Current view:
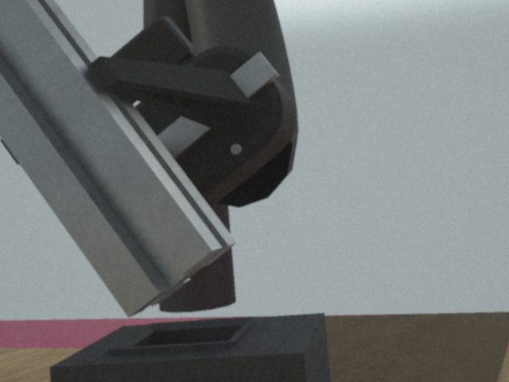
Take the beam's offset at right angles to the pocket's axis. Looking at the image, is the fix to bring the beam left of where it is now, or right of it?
The fix is to bring it left.

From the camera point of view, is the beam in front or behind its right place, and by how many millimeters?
In front, 14.1 mm

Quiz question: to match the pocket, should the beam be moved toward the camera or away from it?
Away from it

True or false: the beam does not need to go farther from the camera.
False

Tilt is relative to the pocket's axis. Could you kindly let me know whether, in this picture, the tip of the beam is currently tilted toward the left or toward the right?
The tip is tilted toward the right.

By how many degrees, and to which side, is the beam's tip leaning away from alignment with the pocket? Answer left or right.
31.1 degrees, right

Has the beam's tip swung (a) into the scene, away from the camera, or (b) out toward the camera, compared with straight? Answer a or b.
b
